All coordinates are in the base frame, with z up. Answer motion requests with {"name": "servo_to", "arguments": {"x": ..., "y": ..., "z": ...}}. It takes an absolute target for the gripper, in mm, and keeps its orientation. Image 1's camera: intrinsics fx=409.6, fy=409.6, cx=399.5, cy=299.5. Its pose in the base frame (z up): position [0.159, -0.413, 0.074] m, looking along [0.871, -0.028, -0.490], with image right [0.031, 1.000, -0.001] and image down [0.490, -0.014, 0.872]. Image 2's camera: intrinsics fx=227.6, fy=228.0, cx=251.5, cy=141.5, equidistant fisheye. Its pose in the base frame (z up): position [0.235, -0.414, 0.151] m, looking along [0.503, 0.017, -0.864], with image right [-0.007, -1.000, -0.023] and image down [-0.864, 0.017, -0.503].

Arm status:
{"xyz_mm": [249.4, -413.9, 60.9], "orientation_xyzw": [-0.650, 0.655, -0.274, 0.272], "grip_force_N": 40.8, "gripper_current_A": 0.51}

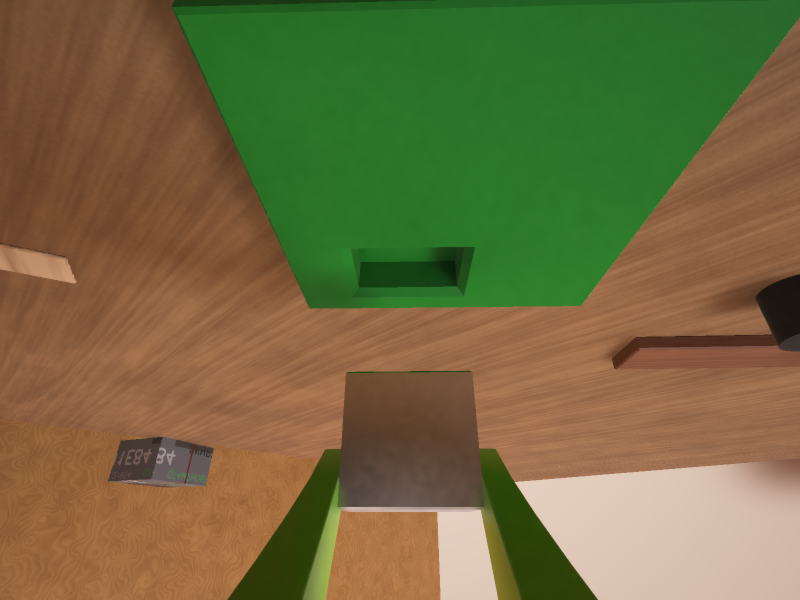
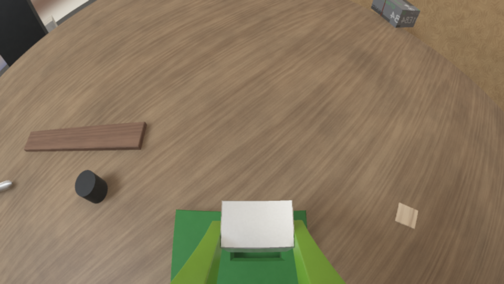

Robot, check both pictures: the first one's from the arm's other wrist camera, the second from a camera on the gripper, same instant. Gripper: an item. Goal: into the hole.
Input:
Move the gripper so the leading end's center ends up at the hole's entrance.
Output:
{"name": "servo_to", "arguments": {"x": 247.9, "y": -414.0, "z": 32.7}}
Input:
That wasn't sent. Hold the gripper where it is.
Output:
{"name": "servo_to", "arguments": {"x": 249.4, "y": -413.9, "z": 60.9}}
